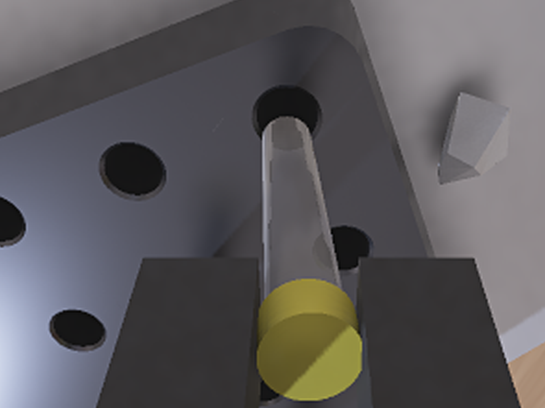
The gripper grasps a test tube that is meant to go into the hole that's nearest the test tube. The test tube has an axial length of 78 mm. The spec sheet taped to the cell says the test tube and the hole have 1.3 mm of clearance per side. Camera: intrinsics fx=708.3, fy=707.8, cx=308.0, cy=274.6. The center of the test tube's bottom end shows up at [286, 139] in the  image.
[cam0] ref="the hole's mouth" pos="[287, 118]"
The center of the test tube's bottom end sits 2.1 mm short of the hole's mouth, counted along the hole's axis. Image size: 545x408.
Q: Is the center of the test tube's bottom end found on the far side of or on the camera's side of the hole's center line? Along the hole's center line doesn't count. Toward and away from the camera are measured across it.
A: far side
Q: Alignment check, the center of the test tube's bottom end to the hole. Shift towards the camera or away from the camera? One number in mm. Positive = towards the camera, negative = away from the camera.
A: 4
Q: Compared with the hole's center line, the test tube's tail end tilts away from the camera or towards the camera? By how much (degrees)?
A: towards, 8.6 deg
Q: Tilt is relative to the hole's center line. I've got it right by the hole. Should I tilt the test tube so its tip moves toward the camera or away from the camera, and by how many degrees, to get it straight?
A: Tip toward the camera, 8.6°
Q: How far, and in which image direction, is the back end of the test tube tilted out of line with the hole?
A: 3.0° to the right
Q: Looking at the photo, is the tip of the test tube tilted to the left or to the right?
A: To the left.
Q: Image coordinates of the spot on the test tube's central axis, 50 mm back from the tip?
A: [298, 247]
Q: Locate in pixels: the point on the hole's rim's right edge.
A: [317, 120]
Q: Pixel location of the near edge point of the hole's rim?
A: [288, 89]
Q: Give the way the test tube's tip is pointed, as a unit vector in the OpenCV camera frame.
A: [-0.06, -0.49, 0.87]
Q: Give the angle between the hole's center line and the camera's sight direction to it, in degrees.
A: 25.1 deg
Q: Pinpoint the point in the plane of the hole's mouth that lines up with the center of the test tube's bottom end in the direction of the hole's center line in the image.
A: [286, 134]
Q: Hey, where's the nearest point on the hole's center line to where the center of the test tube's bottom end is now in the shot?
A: [286, 123]
